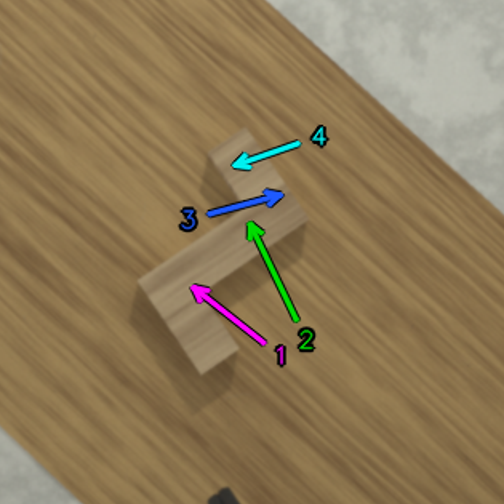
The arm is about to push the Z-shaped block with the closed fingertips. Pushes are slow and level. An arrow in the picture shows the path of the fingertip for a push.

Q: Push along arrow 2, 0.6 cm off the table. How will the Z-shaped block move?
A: It slides, and turns counterclockwise by about 15° (seen from above).
